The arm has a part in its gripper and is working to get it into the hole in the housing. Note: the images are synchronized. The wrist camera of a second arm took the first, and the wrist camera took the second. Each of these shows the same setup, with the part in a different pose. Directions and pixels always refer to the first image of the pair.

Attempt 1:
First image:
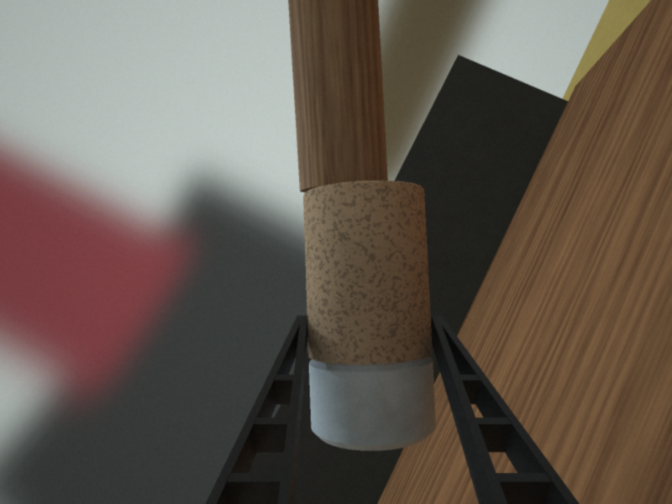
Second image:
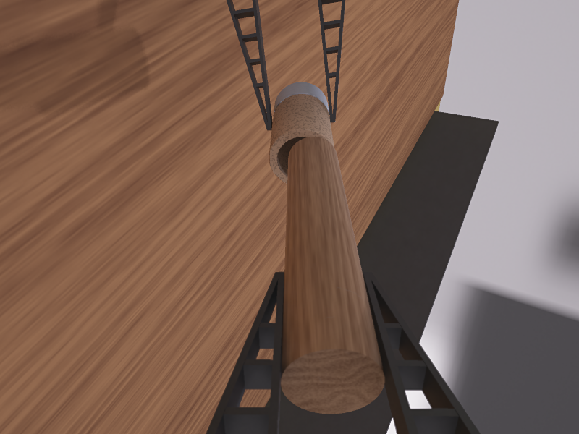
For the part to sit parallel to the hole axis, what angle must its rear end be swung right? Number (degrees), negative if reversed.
0.9

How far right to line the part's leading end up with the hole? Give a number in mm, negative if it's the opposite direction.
5

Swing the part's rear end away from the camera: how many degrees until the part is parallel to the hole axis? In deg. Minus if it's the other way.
5.5

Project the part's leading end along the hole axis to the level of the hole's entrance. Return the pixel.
(344, 193)

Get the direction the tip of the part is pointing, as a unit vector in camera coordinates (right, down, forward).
[0.06, 1.00, 0.04]

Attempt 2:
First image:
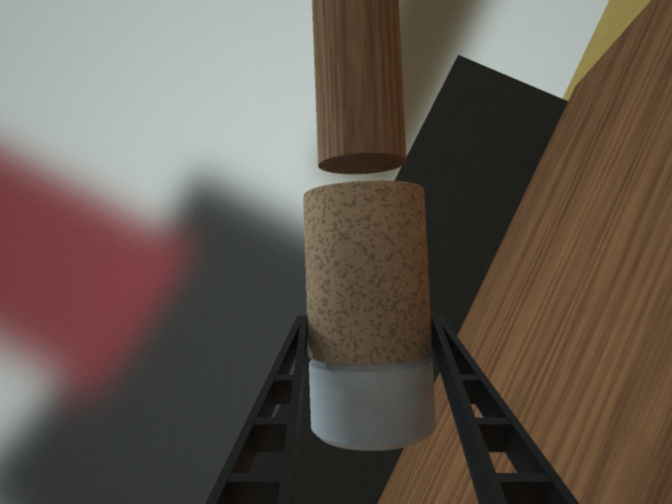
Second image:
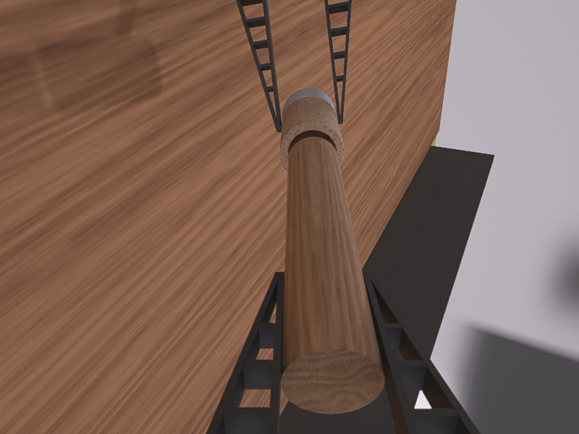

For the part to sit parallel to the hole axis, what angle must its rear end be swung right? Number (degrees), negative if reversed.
0.0

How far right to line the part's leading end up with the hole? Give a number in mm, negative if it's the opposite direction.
0

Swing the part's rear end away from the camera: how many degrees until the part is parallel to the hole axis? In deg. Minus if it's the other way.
0.0

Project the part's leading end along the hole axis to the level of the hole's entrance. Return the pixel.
(363, 192)

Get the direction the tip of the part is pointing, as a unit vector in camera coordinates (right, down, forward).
[0.04, 1.00, -0.06]

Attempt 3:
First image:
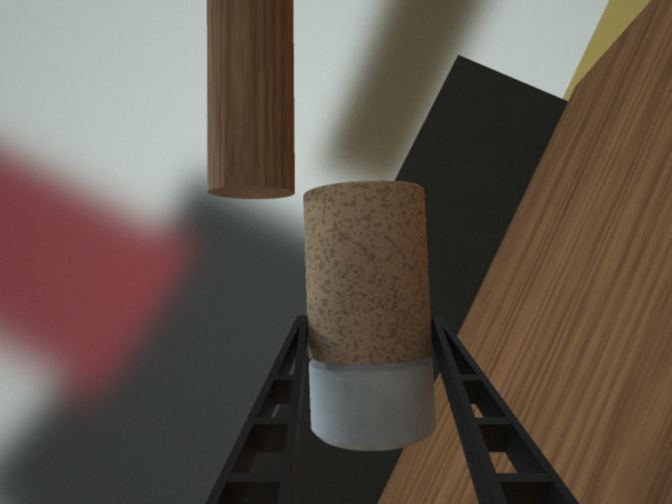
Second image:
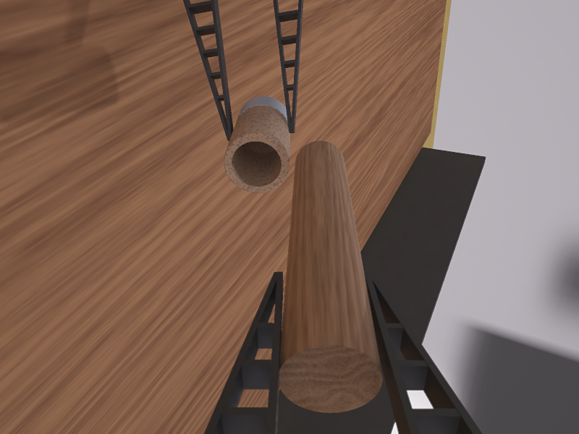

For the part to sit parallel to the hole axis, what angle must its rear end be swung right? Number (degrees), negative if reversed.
-1.6

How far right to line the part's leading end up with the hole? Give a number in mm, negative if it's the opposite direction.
27

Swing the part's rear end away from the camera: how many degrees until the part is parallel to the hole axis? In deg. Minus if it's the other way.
1.8

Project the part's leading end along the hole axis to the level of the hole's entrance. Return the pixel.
(251, 199)

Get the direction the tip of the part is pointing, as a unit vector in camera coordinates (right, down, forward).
[0.01, 1.00, -0.03]

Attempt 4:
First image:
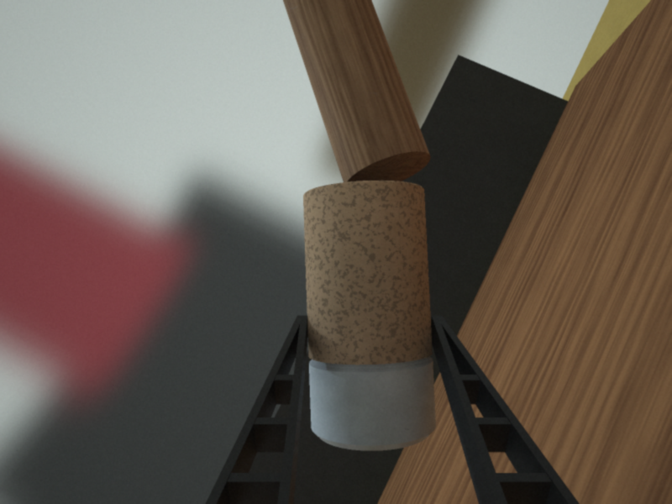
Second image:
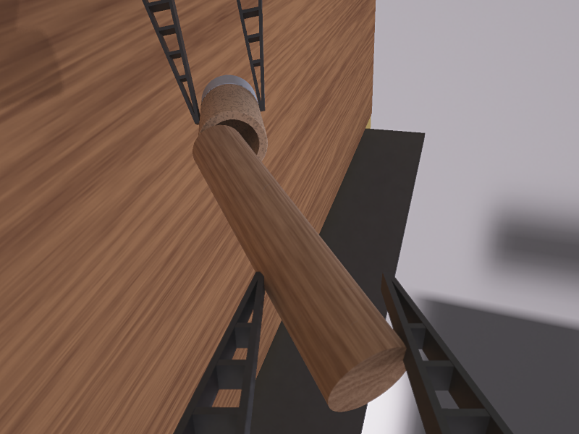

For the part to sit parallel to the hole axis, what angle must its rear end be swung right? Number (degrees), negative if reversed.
15.9

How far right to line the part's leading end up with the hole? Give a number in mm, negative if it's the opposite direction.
-6

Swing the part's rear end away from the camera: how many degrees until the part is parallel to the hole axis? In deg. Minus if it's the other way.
-6.6

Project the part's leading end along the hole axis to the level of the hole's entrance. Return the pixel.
(388, 190)

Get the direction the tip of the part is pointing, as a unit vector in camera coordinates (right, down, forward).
[0.30, 0.94, -0.19]

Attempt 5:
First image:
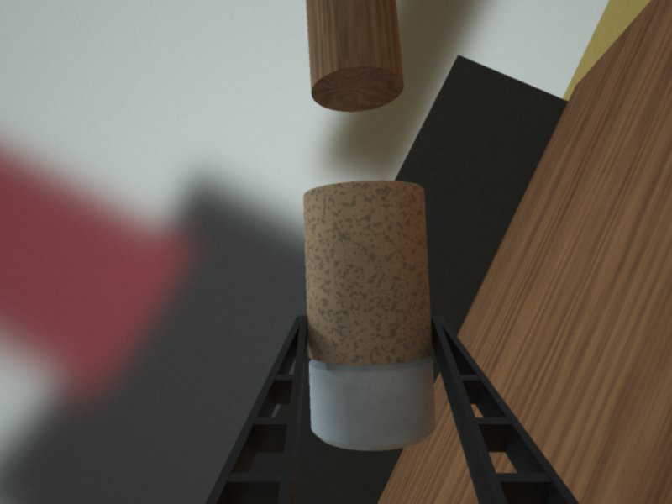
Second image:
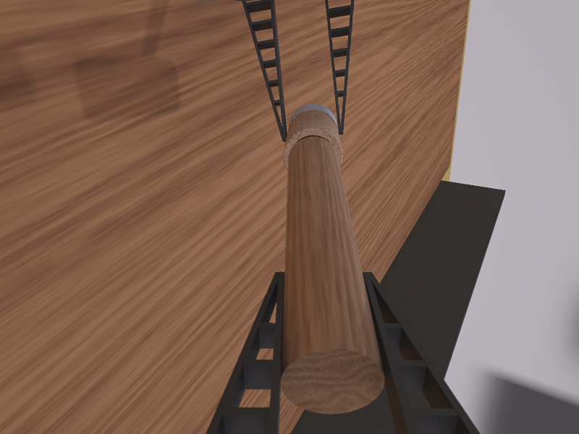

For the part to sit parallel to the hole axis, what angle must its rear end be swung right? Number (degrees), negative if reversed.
1.7

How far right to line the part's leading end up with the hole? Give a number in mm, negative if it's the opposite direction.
0

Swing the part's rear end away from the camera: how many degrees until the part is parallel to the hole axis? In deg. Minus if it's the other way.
-5.4

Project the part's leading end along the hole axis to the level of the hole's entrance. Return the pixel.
(361, 187)

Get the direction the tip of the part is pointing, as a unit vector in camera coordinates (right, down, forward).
[0.06, 0.99, -0.15]

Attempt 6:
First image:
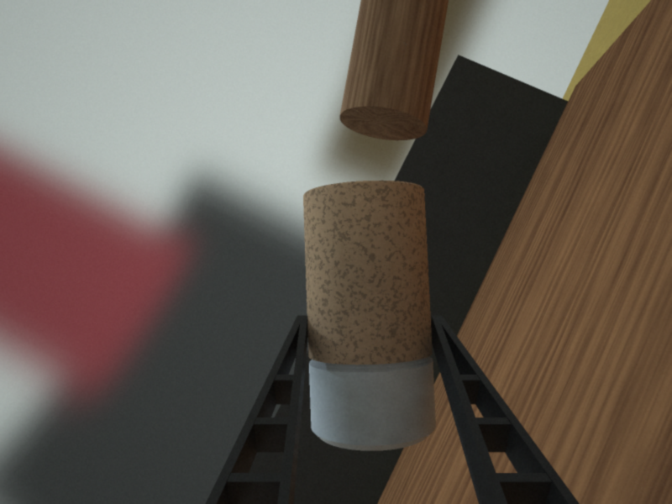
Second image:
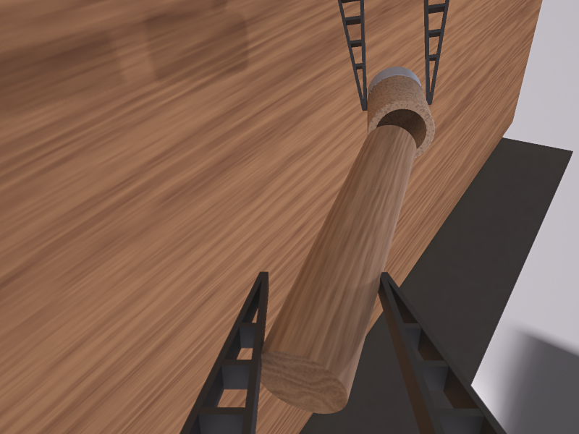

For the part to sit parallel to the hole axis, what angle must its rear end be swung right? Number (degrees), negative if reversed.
-12.2

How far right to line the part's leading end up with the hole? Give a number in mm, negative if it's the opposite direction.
-5

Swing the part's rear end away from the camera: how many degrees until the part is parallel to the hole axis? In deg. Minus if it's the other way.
-2.4

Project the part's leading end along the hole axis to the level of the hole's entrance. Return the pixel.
(385, 191)

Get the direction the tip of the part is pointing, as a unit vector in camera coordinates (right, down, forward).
[-0.18, 0.98, -0.08]
